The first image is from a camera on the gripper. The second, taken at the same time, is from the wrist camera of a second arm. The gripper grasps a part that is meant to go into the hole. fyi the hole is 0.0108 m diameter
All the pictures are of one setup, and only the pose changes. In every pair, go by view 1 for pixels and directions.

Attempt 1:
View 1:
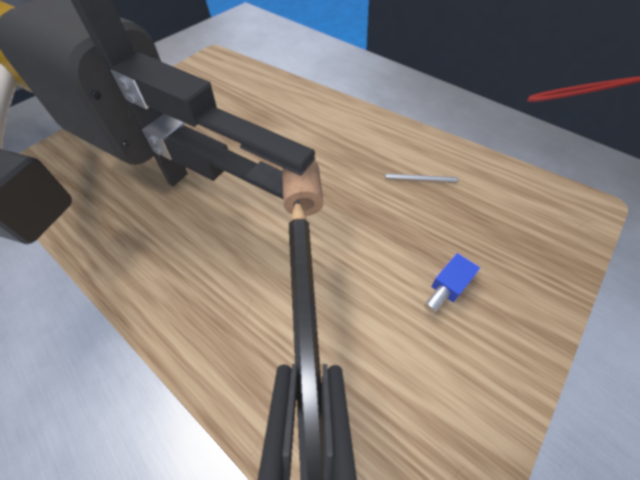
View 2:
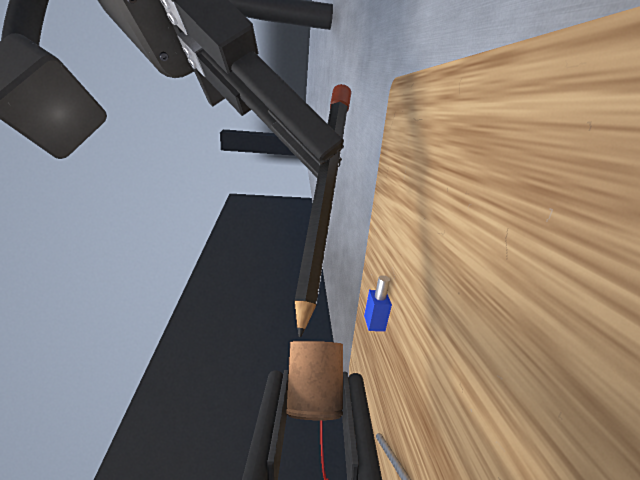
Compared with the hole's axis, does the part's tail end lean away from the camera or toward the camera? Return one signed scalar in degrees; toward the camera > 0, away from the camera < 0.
-7
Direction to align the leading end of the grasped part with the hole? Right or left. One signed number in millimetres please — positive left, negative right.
-3
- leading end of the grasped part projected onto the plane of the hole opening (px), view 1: [297, 196]

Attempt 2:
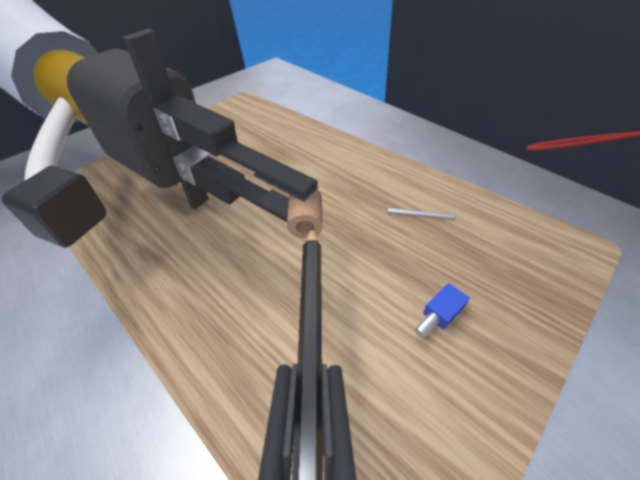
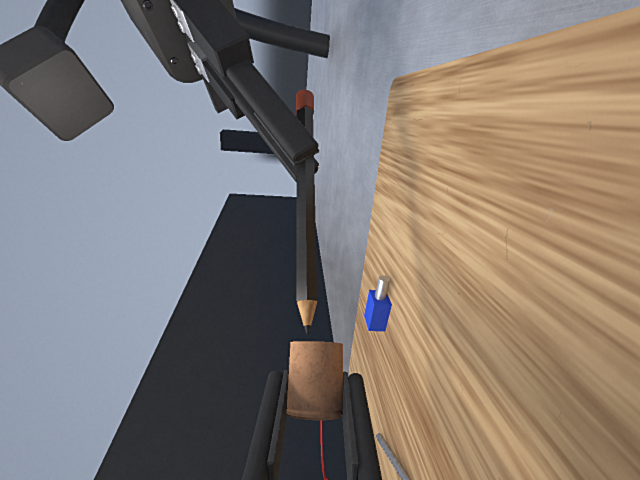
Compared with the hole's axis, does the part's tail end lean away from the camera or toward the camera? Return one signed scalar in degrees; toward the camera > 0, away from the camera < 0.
3
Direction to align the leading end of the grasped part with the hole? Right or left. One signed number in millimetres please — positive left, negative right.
4
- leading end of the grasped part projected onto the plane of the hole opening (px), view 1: [312, 222]

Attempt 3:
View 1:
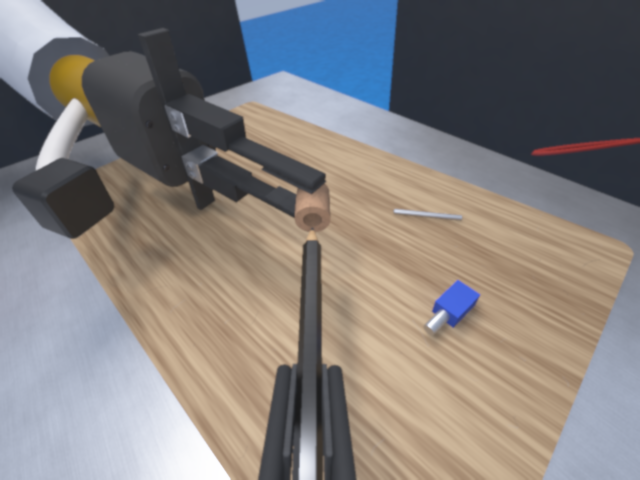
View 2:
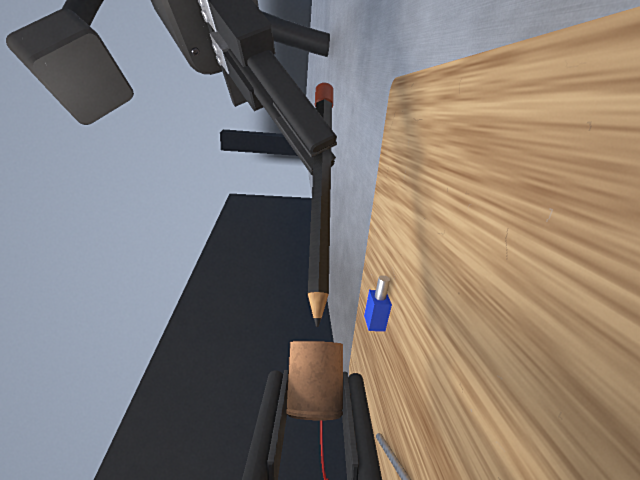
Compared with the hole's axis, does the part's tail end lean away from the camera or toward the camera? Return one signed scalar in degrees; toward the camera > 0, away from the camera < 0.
0
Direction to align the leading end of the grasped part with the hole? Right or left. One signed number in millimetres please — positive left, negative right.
0
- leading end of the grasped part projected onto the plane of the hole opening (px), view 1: [312, 220]

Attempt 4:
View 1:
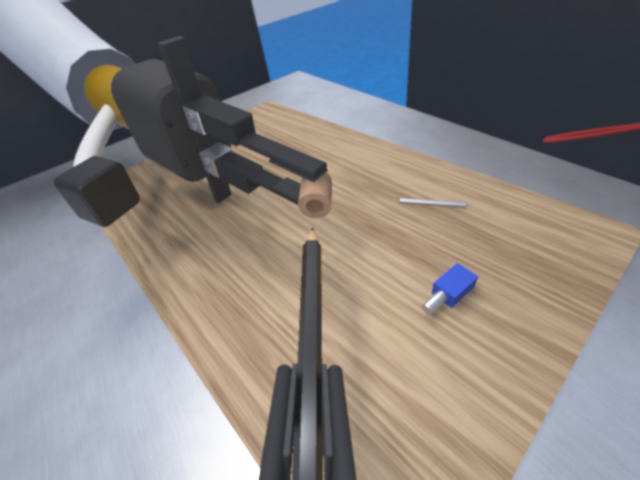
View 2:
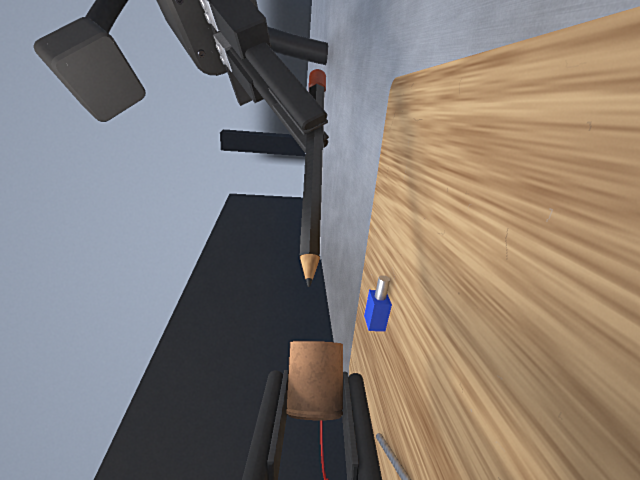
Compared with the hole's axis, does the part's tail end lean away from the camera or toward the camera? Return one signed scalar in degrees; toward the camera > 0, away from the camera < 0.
0
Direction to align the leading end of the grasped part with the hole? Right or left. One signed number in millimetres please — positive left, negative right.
0
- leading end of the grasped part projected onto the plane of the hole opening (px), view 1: [314, 201]
